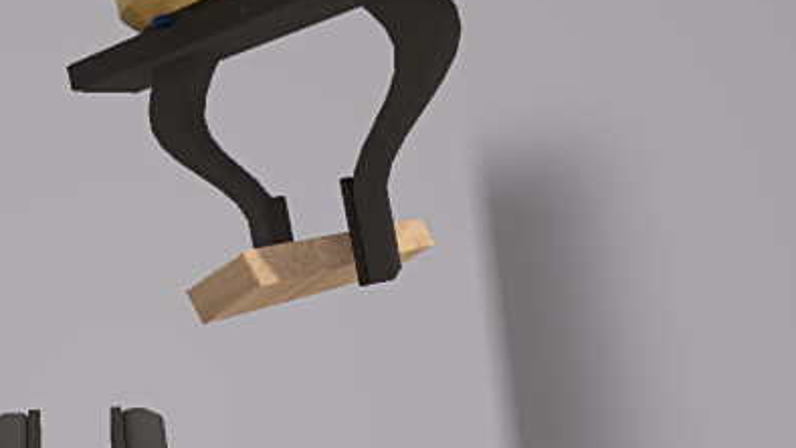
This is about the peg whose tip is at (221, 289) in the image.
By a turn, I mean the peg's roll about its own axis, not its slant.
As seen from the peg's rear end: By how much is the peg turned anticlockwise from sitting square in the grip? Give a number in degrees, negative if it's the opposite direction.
-19

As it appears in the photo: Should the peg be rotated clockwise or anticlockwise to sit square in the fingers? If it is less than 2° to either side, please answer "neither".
Clockwise
